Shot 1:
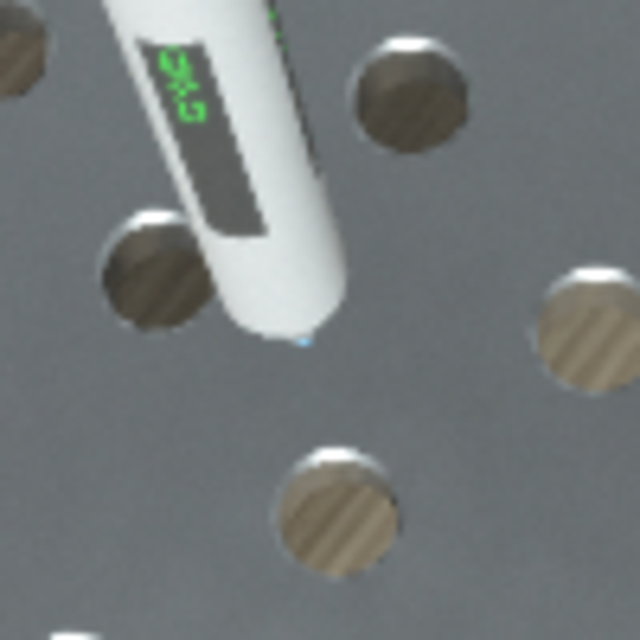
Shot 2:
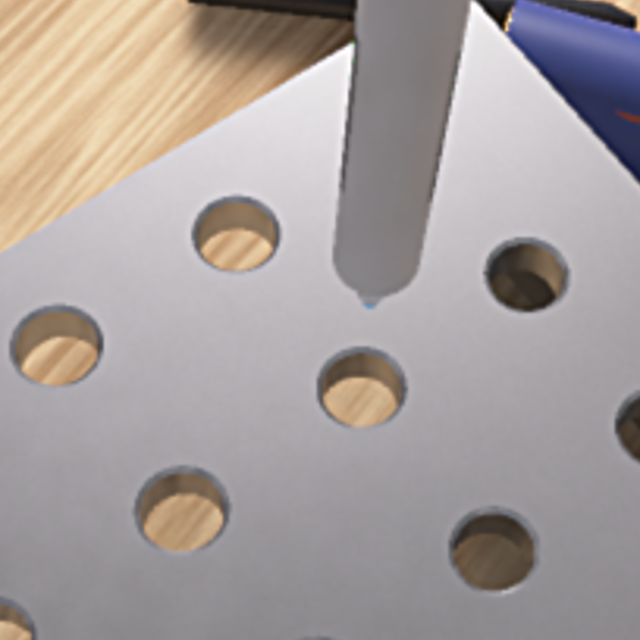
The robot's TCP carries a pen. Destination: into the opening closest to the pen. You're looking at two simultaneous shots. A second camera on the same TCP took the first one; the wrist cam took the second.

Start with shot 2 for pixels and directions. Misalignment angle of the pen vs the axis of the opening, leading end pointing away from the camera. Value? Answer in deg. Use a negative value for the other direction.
+2.3
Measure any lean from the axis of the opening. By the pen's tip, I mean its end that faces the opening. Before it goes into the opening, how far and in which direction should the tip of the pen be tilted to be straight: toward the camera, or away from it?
2.3° toward the camera
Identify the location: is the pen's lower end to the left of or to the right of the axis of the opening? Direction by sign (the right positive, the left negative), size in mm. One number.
0
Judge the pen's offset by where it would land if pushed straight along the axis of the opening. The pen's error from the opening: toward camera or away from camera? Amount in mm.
Toward camera, 4 mm.
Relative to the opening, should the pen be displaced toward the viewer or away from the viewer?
Away from the viewer
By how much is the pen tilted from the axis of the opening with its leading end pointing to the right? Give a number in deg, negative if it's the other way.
-1.1
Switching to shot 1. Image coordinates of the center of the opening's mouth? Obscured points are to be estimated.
(337, 514)
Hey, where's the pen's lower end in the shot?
(303, 339)
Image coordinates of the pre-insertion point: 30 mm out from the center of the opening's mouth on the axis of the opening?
(297, 404)
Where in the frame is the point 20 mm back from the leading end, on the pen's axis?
(266, 228)
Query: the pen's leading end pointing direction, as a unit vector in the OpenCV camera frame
[0.17, 0.35, 0.92]
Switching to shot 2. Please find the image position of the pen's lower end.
(369, 305)
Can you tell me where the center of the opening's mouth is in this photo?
(361, 387)
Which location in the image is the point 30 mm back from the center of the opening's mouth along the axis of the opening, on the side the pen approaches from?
(373, 273)
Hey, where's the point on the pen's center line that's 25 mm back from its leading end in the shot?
(385, 197)
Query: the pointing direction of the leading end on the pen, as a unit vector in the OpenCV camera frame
[-0.16, 0.42, 0.89]
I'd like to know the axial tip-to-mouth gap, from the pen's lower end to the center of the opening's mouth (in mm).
31
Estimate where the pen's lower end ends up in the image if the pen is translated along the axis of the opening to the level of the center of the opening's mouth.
(357, 421)
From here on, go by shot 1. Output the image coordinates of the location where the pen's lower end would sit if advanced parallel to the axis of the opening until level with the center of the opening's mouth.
(344, 461)
